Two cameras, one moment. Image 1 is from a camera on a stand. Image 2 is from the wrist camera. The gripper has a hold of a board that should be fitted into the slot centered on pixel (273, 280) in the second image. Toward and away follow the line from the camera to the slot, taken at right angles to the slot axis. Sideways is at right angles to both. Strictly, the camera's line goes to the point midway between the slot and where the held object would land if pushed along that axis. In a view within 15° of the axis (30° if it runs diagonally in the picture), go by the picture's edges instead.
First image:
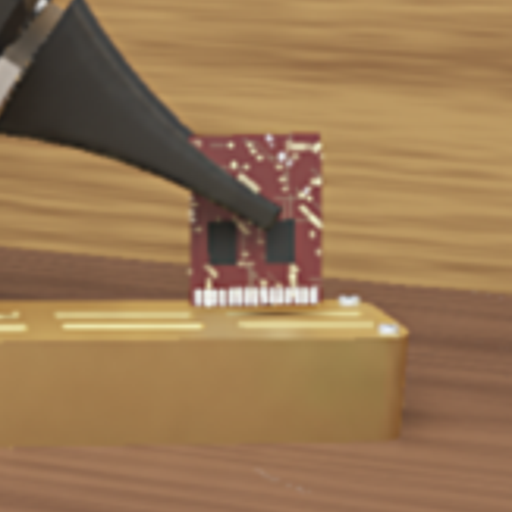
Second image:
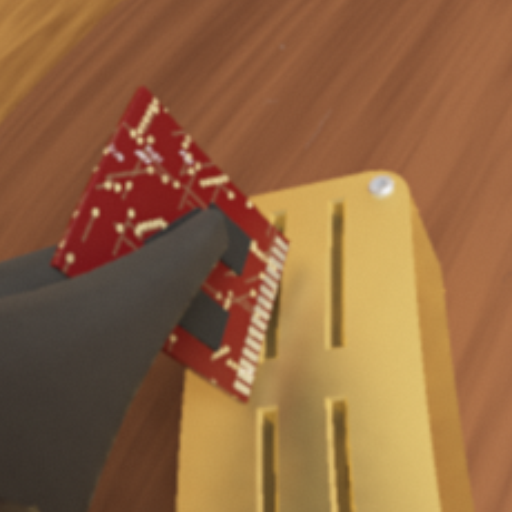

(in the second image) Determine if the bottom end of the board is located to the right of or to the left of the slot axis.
Left
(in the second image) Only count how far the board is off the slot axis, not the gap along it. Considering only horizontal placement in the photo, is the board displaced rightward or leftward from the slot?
It's displaced leftward.
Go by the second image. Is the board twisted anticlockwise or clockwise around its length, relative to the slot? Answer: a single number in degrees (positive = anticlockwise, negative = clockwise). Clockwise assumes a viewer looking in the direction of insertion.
-14
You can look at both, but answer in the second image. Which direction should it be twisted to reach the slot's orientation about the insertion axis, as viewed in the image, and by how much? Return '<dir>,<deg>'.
counterclockwise,14
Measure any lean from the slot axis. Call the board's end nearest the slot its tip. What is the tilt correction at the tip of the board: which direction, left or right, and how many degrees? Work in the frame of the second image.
Left, 11°
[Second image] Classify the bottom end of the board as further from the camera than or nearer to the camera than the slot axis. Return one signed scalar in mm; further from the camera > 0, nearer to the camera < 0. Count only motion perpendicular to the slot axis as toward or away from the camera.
-9
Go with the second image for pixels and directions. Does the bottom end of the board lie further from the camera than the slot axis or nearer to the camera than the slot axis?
Nearer
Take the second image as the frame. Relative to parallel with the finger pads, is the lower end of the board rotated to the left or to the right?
Right
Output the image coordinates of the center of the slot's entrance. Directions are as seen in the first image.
[295, 313]
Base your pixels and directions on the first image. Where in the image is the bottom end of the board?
[255, 305]
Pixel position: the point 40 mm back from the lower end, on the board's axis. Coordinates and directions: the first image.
[254, 142]
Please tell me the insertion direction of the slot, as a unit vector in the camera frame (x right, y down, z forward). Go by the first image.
[-0.02, 0.95, 0.30]
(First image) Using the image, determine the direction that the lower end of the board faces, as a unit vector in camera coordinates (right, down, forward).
[0.02, 1.00, 0.08]
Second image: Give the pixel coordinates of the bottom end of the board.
[266, 319]
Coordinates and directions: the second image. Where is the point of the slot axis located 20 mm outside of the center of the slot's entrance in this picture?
[226, 208]
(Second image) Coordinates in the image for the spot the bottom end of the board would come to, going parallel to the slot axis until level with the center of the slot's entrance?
[271, 326]
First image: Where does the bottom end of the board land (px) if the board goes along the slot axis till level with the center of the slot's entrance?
[255, 314]
